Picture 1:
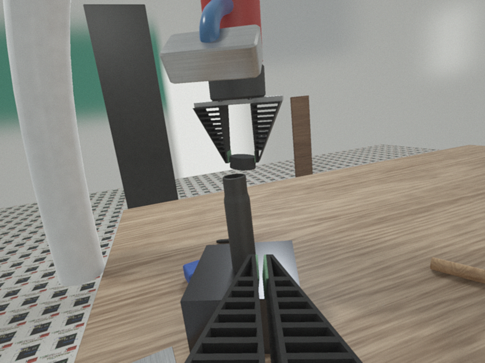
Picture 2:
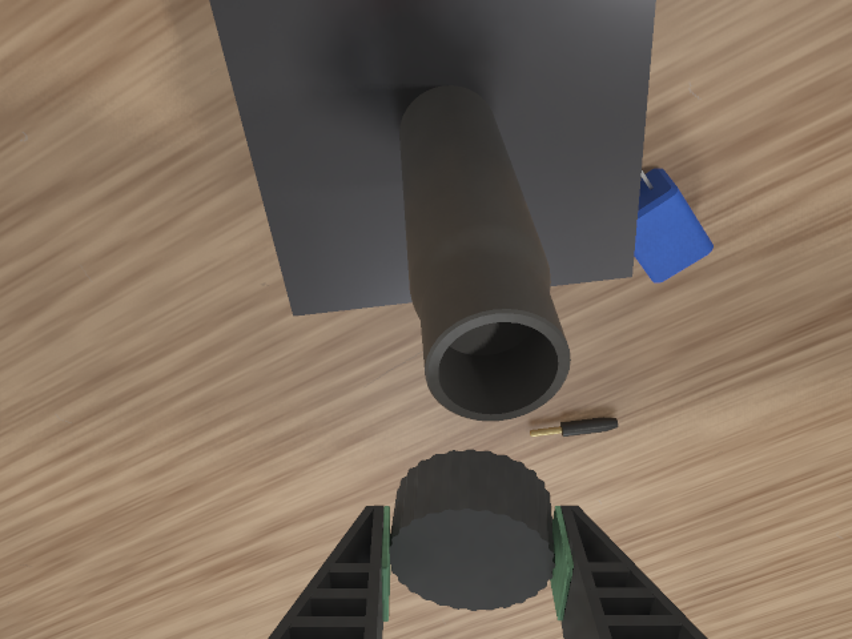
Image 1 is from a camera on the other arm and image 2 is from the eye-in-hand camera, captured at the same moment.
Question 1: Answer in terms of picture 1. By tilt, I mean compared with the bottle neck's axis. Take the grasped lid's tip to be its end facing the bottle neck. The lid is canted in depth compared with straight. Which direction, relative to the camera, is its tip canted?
Away from the camera

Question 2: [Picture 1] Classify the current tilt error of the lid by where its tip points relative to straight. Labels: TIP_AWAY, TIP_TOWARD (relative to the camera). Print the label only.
TIP_AWAY

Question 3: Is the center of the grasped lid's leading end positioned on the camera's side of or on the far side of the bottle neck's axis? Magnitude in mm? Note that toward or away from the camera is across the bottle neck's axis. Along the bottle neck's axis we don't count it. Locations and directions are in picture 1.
Far side, 32.7 mm

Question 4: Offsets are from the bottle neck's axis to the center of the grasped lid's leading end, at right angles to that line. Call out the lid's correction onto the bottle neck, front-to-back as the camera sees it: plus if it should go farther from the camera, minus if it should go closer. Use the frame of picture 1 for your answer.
-32.7 mm

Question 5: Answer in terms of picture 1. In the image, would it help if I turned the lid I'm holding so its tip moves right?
Yes

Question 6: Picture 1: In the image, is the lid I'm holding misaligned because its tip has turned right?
No
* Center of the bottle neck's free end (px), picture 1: (234, 176)
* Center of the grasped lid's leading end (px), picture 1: (242, 167)
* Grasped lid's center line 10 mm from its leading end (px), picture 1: (242, 159)
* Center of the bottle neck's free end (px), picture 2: (498, 370)
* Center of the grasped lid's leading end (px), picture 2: (473, 503)
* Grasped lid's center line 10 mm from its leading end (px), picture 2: (471, 543)
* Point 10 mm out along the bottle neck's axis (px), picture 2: (506, 407)
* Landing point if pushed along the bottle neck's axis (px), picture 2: (471, 494)
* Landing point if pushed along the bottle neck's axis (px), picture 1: (242, 169)

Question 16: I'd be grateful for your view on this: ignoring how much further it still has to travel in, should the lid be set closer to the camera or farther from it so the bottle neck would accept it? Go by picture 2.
closer

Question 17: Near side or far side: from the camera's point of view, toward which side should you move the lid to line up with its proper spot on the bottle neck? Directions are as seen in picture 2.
Near side
